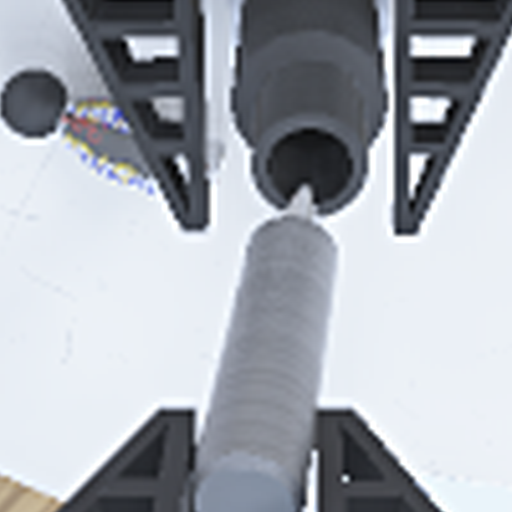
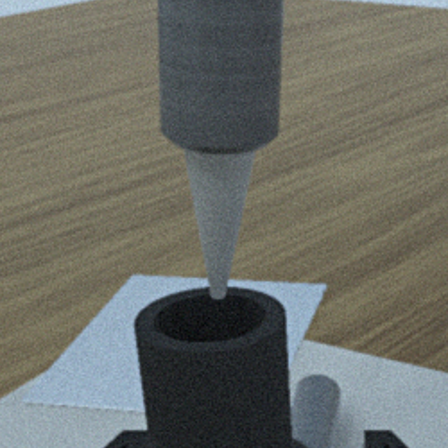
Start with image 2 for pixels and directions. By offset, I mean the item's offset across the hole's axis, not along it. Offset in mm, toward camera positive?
-3.2 mm
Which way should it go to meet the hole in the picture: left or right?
Left
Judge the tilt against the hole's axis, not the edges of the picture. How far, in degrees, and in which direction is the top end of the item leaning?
5° to the right
